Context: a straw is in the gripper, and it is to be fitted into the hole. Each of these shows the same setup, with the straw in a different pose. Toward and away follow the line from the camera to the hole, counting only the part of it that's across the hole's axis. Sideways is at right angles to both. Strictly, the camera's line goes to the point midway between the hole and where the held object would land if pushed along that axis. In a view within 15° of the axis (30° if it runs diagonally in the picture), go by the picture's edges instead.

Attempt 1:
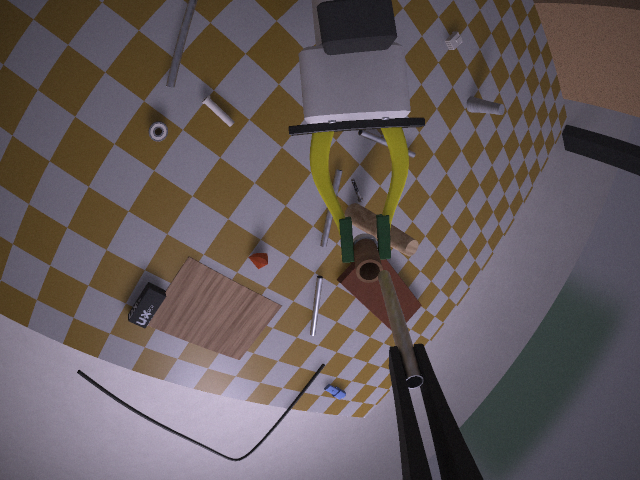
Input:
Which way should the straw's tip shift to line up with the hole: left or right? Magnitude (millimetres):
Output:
left, 8.1 mm
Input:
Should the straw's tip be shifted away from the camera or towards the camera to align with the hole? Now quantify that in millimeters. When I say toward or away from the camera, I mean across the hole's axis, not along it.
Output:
away, 7.7 mm
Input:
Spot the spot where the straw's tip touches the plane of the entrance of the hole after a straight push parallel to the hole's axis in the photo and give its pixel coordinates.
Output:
(379,258)
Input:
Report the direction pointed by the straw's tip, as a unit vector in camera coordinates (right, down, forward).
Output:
[0.02, -0.35, 0.93]

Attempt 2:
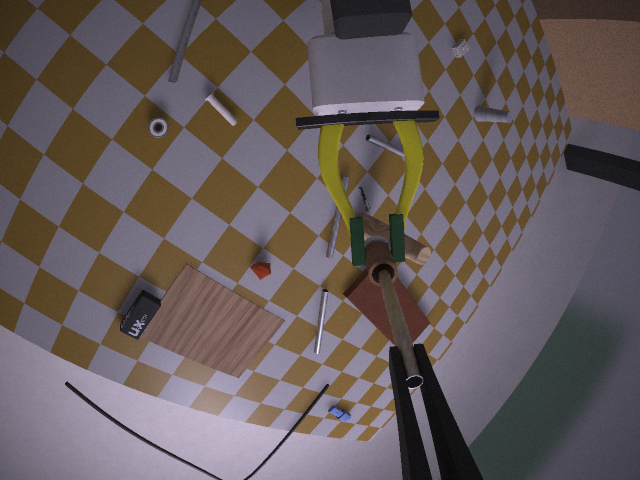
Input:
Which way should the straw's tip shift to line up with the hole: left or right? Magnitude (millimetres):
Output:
0.0 mm
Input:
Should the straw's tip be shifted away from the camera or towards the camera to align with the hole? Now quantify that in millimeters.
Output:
0.0 mm
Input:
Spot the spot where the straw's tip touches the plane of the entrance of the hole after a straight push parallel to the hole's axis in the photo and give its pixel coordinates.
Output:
(383,273)
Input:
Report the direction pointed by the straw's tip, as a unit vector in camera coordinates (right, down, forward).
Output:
[0.02, -0.35, 0.93]

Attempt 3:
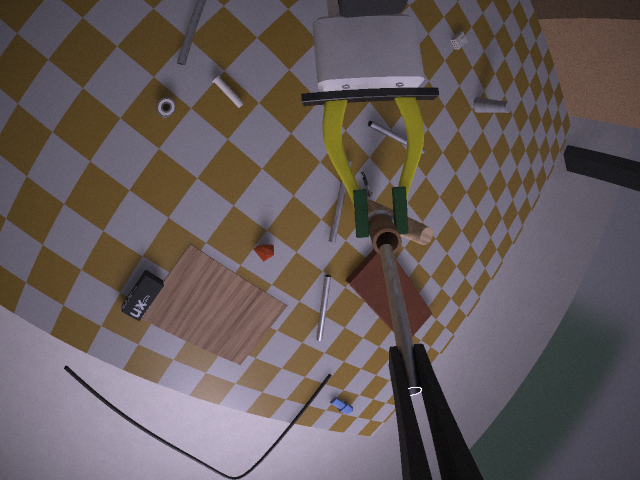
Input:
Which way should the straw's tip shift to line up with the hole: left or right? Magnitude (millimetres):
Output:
right, 2.3 mm
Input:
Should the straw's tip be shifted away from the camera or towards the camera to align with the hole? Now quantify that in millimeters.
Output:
away, 2.9 mm
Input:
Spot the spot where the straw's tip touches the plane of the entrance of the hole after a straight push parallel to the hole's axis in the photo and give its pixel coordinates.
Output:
(382,239)
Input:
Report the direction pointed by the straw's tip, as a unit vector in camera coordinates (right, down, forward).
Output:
[0.01, -0.60, 0.80]

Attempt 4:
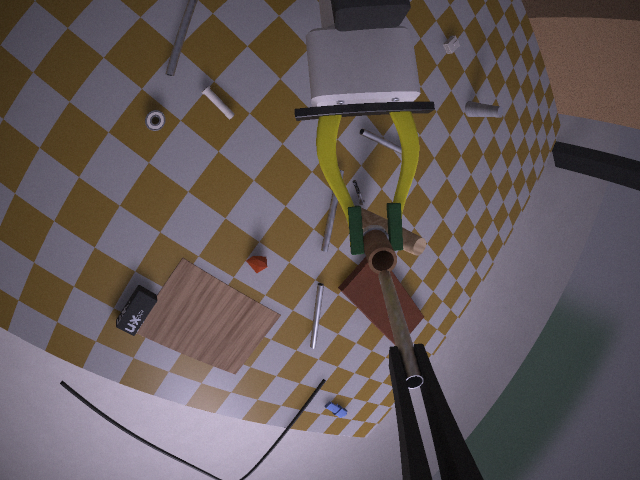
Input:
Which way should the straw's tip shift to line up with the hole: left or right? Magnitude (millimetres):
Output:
right, 2.3 mm
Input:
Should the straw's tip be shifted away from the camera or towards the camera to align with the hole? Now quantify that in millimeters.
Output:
towards, 5.5 mm
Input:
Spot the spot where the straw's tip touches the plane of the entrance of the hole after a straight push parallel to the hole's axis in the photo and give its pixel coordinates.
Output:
(382,269)
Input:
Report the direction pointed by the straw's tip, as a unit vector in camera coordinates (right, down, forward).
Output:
[0.02, -0.36, 0.93]
